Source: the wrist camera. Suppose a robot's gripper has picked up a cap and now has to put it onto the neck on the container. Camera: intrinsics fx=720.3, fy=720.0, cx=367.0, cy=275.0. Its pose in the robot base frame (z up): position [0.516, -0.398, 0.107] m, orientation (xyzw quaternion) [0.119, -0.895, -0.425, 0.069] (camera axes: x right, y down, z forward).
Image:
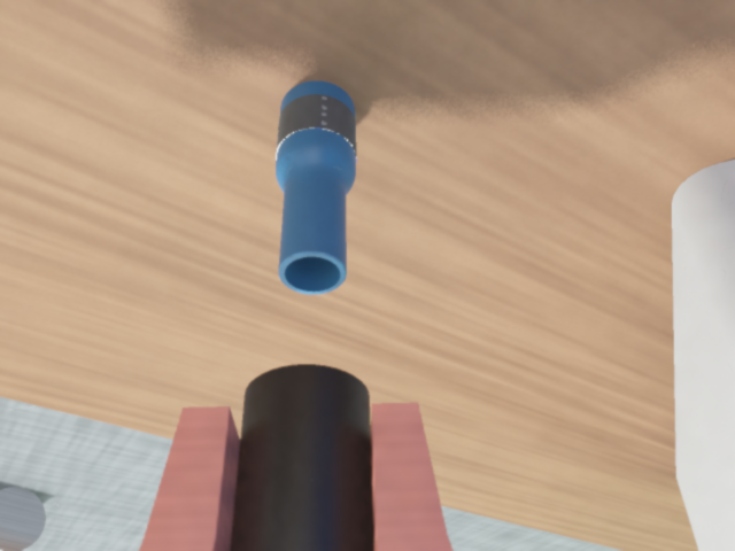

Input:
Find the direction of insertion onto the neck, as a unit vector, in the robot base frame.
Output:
[0.00, 0.00, -1.00]
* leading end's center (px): (307, 395)
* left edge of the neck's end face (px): (278, 273)
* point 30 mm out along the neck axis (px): (306, 462)

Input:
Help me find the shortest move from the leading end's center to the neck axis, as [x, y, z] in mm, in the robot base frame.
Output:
[-0.2, 0.1, 0.0]
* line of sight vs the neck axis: 51°

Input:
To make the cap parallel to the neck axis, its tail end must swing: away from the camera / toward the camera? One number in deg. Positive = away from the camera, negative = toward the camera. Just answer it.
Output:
0
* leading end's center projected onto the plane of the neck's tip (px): (311, 274)

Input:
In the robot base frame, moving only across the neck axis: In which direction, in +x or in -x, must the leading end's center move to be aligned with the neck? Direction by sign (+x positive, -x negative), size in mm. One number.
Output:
-0.2
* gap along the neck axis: 20.7 mm
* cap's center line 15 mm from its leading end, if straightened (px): (303, 507)

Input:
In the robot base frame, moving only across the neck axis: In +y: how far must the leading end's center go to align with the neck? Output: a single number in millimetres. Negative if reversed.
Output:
0.1
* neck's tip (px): (312, 274)
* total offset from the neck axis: 0.2 mm
